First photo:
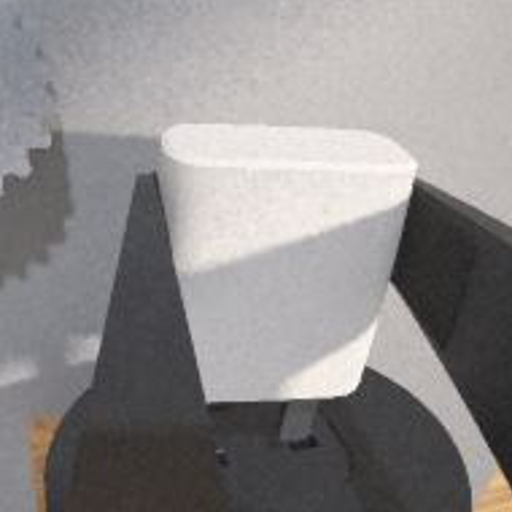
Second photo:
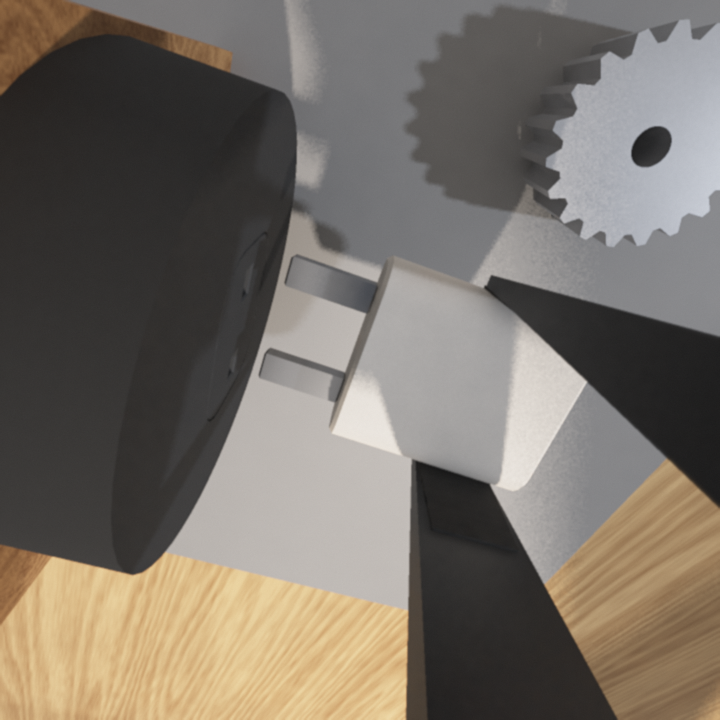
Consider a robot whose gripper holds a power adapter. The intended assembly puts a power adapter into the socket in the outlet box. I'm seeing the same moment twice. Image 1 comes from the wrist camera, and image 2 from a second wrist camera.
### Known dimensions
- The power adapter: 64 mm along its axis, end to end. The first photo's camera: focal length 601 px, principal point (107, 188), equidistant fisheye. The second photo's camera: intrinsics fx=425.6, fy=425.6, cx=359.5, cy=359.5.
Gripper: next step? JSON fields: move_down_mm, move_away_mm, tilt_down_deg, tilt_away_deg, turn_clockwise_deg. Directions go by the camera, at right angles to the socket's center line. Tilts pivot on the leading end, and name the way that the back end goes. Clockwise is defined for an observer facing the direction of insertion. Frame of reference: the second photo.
{"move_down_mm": 4.3, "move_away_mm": 4.5, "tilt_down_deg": -2, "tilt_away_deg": 1, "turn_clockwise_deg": -10}
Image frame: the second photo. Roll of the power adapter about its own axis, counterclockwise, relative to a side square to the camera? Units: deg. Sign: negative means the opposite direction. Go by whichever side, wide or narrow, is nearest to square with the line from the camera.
19
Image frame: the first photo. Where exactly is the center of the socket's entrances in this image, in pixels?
(257, 451)
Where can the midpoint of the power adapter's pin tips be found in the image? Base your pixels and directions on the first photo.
(239, 437)
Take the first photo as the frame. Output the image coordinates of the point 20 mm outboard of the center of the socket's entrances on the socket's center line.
(271, 383)
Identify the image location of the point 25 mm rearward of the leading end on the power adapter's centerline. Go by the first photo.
(259, 345)
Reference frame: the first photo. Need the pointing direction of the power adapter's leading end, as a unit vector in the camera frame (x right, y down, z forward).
[-0.02, 0.92, 0.39]
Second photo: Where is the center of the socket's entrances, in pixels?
(239, 326)
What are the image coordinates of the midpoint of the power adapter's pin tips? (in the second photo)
(275, 317)
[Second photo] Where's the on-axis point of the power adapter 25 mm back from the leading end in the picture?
(383, 354)
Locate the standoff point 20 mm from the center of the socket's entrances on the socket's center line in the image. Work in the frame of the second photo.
(324, 352)
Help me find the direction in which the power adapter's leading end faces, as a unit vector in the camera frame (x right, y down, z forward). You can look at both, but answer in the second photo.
[-0.94, -0.32, -0.08]
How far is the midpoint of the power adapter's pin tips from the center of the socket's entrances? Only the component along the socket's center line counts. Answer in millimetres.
7.6 mm
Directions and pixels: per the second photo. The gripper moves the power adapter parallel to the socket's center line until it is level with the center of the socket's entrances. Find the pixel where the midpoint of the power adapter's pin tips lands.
(241, 307)
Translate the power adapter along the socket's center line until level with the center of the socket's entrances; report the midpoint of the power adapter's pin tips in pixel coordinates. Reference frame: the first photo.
(235, 461)
